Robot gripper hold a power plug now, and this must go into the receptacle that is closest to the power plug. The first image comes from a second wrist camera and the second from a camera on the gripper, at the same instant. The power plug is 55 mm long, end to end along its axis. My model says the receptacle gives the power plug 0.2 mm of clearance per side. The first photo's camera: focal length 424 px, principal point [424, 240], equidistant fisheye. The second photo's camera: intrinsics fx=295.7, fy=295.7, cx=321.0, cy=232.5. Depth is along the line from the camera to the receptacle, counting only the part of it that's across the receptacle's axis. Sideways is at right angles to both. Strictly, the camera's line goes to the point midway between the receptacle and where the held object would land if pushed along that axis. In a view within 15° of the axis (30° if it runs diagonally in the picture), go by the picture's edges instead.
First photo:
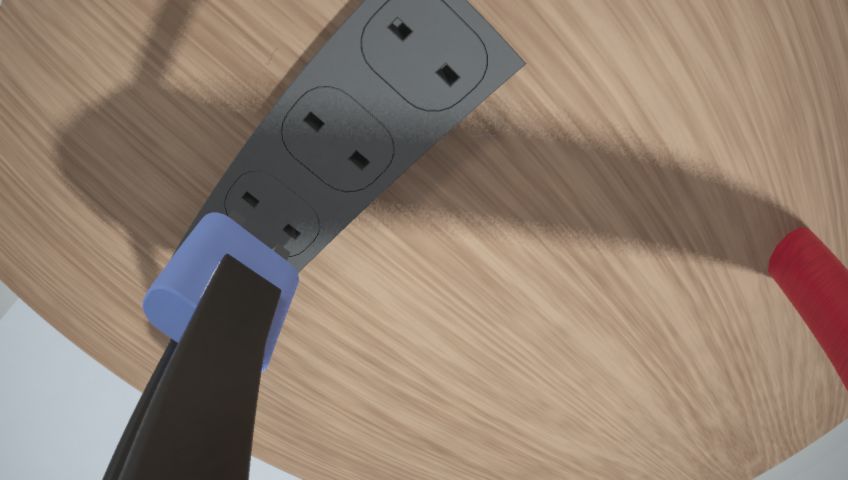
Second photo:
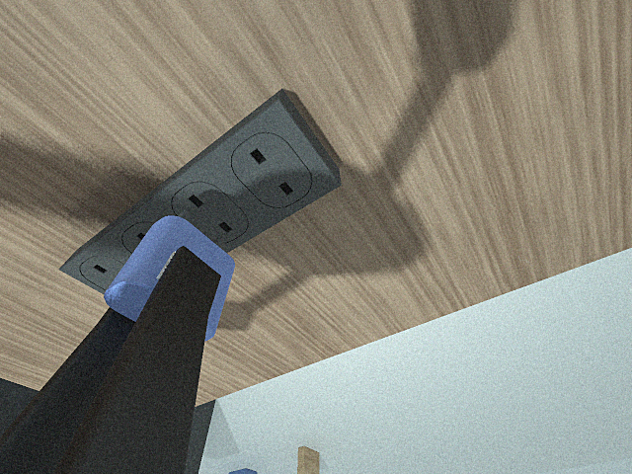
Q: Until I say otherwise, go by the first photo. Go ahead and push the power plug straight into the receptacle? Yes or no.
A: Yes. It's lined up and straight, so slide it straight in.
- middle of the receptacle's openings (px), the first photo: [270, 216]
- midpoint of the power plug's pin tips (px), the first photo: [260, 233]
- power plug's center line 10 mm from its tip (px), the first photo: [251, 248]
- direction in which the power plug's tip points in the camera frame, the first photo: [0.02, -0.56, 0.83]
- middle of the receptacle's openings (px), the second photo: [210, 214]
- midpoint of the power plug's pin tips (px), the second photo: [204, 229]
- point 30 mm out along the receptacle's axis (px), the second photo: [194, 250]
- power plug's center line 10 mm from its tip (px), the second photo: [198, 241]
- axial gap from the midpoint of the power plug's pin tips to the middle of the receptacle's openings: 1.3 cm
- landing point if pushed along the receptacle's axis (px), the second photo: [211, 215]
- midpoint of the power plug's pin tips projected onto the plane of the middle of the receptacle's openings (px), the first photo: [270, 216]
